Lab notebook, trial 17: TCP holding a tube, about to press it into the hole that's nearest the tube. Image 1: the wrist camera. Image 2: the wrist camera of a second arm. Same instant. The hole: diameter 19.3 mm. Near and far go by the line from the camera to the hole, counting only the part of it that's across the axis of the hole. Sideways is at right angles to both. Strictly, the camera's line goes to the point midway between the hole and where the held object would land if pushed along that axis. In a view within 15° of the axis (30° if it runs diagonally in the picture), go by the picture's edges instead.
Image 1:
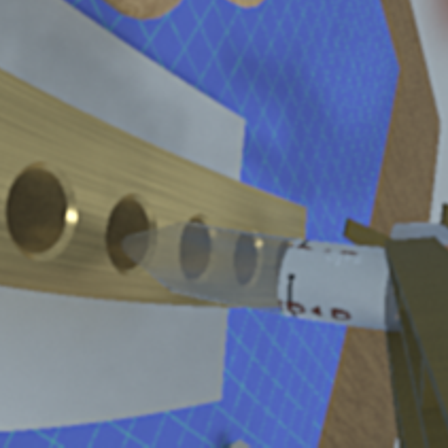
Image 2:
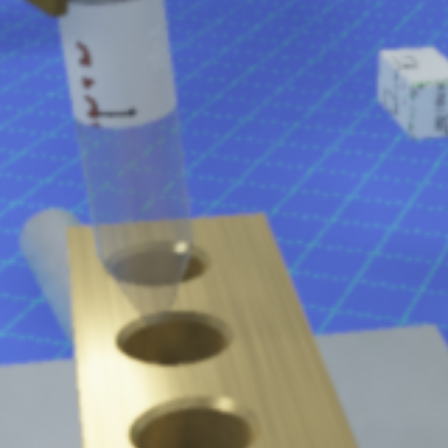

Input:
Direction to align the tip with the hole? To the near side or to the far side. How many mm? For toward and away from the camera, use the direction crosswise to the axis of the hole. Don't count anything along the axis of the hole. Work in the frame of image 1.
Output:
Far side, 4.6 mm
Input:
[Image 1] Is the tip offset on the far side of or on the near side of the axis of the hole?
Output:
Near side
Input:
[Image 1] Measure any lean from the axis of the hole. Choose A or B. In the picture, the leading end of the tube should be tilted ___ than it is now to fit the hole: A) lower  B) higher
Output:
A
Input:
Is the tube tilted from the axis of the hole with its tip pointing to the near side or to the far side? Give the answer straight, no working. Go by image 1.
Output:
Near side
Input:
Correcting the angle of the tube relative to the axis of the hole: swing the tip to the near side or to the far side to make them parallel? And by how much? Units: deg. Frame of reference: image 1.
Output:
Far side, 3°
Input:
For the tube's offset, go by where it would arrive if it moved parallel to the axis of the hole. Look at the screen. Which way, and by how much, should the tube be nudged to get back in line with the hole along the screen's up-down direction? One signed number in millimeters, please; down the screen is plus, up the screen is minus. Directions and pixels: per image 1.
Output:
-2.6 mm
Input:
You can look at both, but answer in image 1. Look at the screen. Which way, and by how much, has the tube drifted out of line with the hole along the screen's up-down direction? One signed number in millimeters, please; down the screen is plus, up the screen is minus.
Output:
+2.6 mm
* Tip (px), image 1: [127, 244]
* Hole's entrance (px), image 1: [132, 235]
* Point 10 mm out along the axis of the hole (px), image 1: [164, 238]
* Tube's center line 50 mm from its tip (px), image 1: [318, 281]
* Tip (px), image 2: [156, 319]
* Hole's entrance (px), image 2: [174, 337]
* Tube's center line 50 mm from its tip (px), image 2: [121, 76]
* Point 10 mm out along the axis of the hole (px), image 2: [172, 290]
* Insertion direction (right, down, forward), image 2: [-0.05, 0.92, 0.38]
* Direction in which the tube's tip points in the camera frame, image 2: [0.02, 0.89, 0.46]
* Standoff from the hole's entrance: 1.9 mm
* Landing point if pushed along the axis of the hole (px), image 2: [156, 327]
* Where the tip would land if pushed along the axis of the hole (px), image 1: [121, 243]
